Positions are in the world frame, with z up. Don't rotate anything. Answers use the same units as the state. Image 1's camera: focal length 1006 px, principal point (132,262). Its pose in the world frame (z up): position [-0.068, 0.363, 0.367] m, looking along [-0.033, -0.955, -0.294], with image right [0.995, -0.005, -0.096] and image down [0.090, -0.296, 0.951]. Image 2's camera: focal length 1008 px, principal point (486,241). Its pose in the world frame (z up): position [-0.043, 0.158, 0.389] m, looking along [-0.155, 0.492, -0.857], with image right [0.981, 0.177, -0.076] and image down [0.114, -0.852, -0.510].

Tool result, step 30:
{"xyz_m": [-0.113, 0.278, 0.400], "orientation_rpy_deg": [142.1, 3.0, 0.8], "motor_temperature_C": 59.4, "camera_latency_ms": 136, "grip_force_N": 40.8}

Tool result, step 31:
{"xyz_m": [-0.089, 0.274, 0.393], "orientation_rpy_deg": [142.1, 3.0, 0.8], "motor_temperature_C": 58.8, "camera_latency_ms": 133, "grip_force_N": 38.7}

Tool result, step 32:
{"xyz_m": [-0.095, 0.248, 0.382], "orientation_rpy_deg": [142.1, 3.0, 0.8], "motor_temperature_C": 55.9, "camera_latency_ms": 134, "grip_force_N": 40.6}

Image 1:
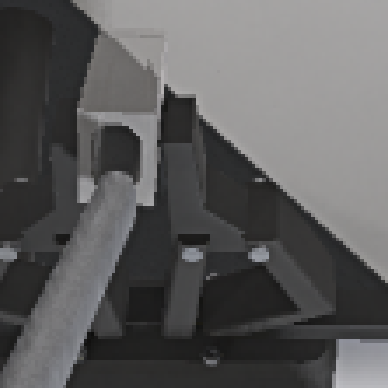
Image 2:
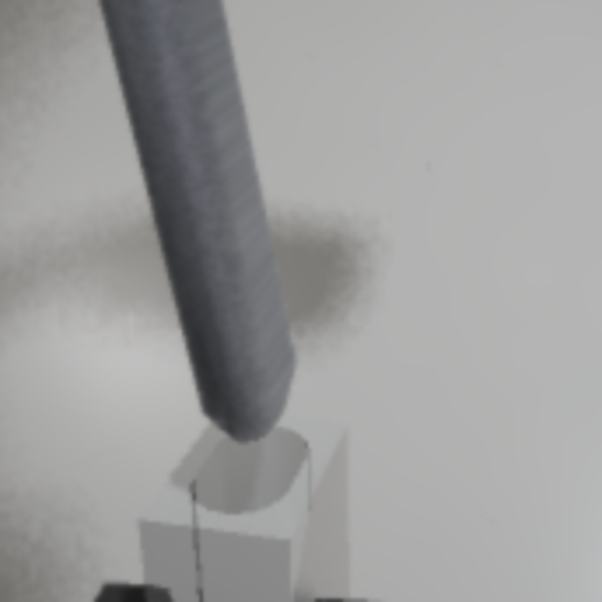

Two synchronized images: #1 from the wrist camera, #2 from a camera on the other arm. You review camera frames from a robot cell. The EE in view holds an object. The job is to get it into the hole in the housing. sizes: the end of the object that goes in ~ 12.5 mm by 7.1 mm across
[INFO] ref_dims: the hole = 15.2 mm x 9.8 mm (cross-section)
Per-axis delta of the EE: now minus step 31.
[-0.006, -0.026, -0.011]

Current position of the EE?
[-0.095, 0.248, 0.382]

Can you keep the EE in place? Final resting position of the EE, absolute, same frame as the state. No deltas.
[-0.095, 0.248, 0.382]

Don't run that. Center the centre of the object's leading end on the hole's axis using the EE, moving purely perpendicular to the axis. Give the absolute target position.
[-0.097, 0.250, 0.381]
